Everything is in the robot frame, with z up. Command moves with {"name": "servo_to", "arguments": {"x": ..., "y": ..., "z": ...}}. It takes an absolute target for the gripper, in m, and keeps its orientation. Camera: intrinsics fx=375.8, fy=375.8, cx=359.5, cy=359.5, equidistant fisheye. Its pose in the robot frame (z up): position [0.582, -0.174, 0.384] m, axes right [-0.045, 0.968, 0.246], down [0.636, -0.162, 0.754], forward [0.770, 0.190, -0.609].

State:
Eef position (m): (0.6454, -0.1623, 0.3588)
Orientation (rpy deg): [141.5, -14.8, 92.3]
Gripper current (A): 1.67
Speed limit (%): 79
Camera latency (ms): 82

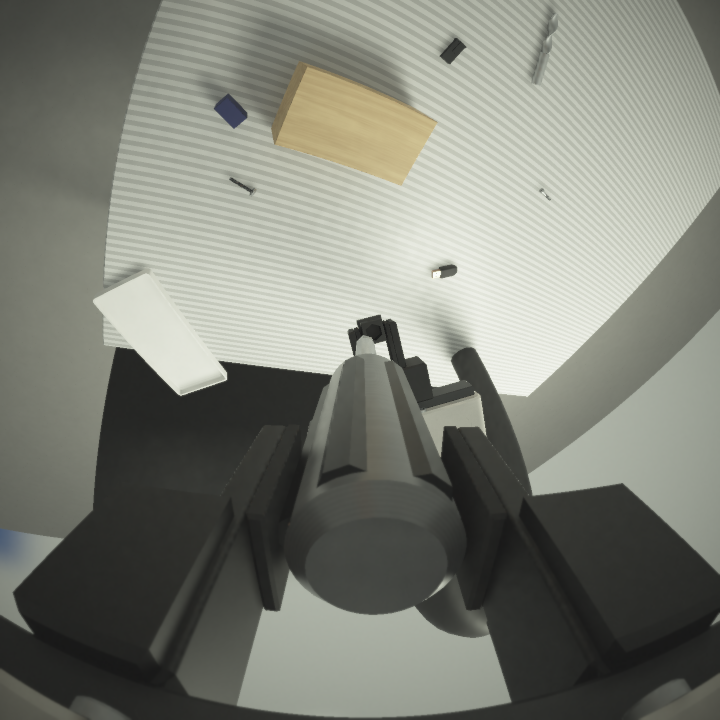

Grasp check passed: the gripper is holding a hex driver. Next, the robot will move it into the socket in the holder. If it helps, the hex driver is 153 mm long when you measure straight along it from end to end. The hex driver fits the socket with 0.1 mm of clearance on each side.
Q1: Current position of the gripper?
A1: (0.6454, -0.1623, 0.3588)
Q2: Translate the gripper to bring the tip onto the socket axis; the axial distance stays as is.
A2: {"name": "servo_to", "arguments": {"x": 0.6417, "y": -0.1563, "z": 0.3566}}
